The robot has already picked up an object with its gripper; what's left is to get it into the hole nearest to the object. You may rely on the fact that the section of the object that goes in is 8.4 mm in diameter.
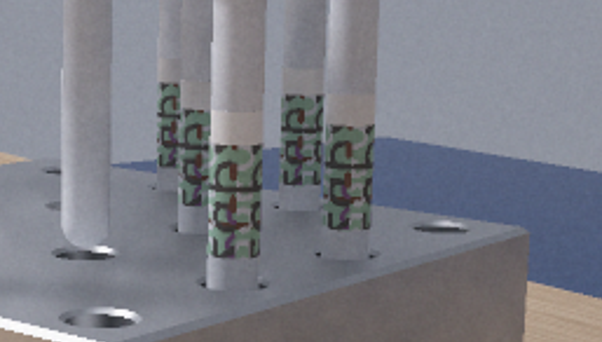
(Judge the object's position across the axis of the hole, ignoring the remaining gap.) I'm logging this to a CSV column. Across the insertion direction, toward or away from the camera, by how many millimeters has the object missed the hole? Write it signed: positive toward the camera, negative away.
6
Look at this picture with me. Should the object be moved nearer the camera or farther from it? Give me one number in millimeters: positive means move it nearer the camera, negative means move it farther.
-6 mm
